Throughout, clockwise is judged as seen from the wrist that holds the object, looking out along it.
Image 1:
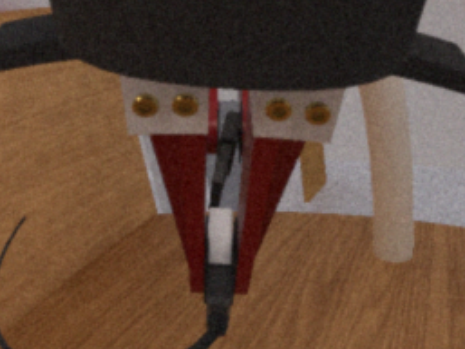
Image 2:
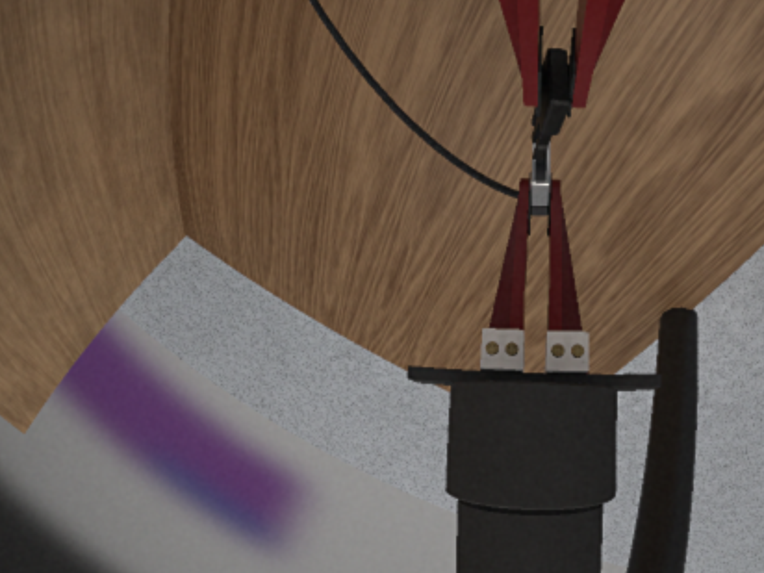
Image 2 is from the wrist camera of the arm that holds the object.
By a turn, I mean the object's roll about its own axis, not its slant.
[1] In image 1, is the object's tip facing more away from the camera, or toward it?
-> toward
